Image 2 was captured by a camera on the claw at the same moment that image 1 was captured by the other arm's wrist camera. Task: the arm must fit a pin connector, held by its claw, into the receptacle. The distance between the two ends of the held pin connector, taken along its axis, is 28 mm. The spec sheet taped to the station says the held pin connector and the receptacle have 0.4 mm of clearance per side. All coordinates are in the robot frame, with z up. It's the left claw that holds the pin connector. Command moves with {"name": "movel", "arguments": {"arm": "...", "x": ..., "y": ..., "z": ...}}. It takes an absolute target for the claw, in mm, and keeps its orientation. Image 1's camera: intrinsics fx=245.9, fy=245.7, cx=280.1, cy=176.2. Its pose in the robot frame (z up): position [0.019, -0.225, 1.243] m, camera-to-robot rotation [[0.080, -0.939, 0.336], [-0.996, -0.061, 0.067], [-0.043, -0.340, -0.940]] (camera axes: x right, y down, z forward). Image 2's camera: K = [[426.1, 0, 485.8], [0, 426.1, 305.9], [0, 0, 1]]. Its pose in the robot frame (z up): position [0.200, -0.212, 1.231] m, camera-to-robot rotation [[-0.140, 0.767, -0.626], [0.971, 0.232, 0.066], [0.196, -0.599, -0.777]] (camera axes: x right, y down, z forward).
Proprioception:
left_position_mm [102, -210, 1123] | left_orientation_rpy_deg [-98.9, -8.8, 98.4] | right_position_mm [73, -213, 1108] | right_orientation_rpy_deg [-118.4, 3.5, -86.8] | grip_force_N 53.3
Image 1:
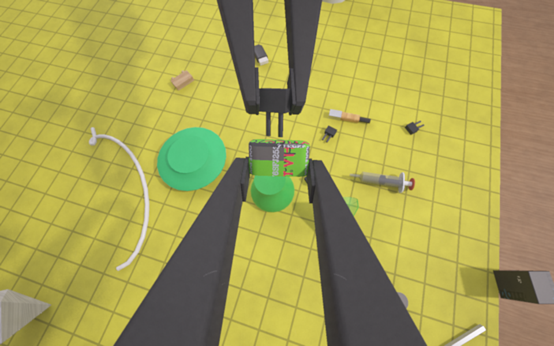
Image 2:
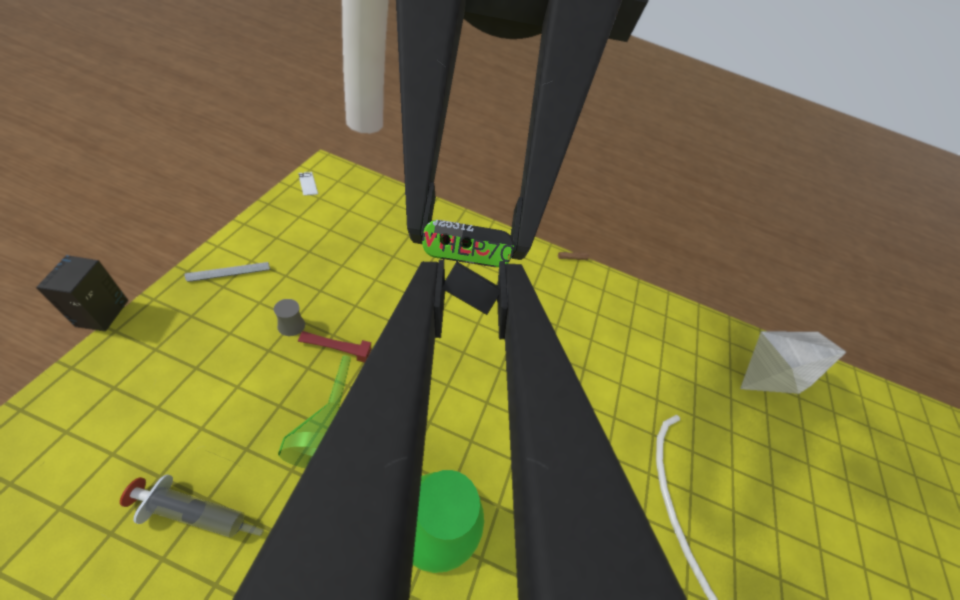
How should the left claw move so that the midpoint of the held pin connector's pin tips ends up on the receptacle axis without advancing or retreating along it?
{"name": "movel", "arguments": {"arm": "left", "x": 94, "y": -219, "z": 1132}}
